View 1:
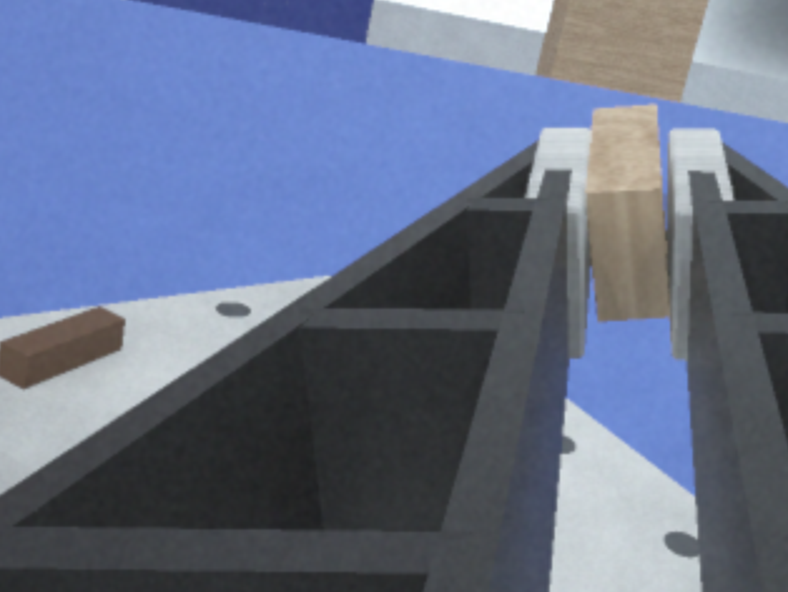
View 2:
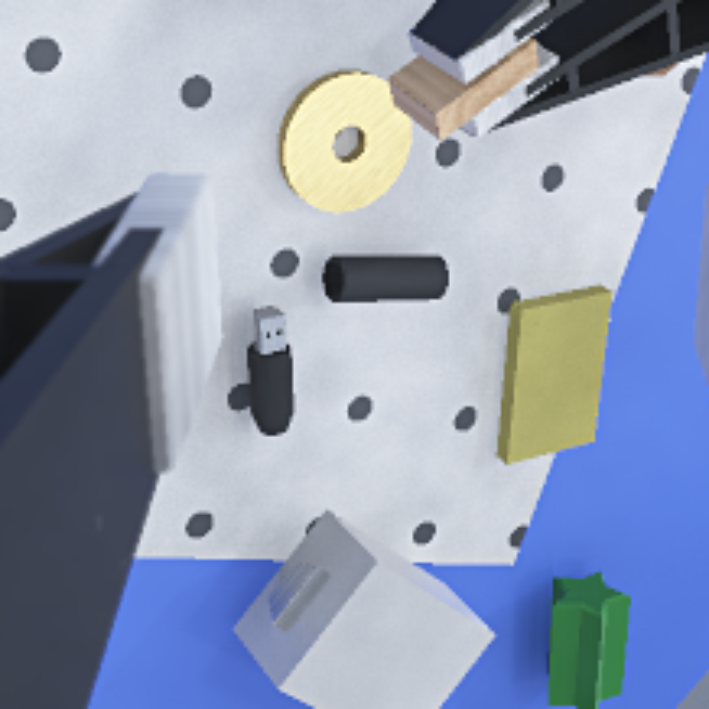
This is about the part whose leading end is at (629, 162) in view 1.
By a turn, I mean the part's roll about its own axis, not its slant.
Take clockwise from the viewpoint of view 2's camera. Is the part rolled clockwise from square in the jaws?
Yes
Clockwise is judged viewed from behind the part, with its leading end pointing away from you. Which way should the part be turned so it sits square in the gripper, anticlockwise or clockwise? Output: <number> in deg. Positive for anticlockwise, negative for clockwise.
-5
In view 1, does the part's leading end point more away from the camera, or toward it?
Away
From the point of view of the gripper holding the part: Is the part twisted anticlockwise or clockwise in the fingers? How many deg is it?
5° anticlockwise
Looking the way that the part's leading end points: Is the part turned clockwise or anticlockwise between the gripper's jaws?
Anticlockwise
